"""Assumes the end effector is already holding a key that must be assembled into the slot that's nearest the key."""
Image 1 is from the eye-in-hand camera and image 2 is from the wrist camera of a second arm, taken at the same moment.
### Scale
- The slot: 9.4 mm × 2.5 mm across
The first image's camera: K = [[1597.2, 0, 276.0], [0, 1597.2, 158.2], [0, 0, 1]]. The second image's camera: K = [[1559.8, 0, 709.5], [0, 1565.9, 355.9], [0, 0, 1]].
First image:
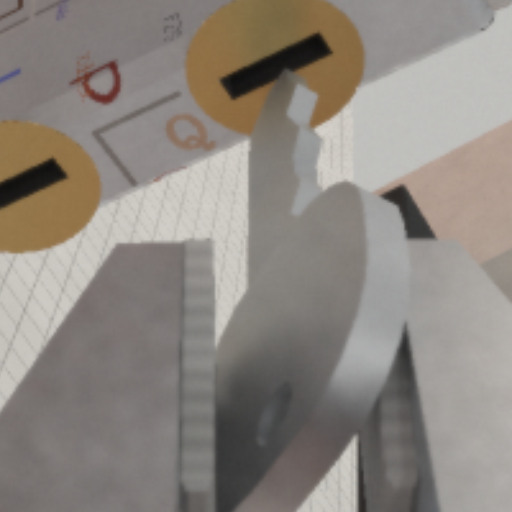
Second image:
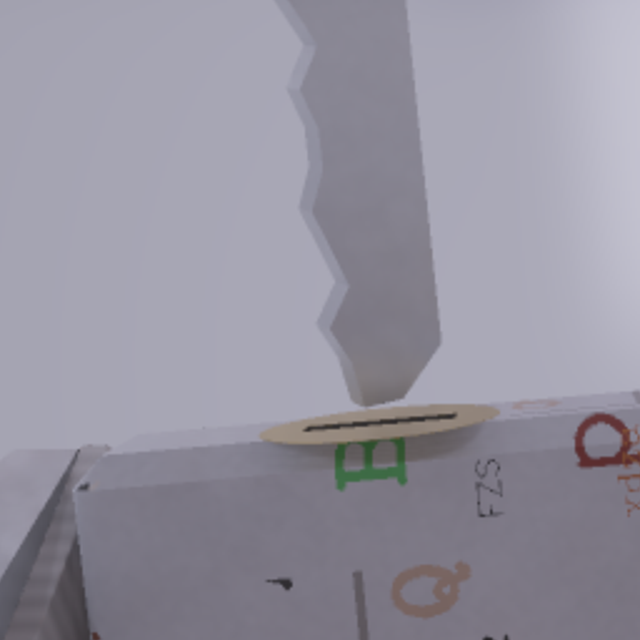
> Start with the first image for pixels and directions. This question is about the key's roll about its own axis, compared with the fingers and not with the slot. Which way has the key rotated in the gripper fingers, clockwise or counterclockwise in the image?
Clockwise

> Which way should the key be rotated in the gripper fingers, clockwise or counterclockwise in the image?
Counterclockwise

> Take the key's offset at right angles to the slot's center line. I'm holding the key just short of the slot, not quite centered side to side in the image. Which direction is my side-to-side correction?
Leftward.

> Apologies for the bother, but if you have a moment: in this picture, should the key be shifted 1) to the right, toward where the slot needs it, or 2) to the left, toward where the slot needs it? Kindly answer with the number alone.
2

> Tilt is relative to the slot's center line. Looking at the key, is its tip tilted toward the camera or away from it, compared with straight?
away

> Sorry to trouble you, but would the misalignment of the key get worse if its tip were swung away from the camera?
Yes

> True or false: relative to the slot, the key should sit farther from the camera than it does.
False

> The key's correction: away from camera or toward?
Toward the camera.

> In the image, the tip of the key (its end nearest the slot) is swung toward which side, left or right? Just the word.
right

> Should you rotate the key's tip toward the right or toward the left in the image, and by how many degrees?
Toward the left, 3°

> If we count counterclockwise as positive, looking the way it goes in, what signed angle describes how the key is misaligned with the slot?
31°
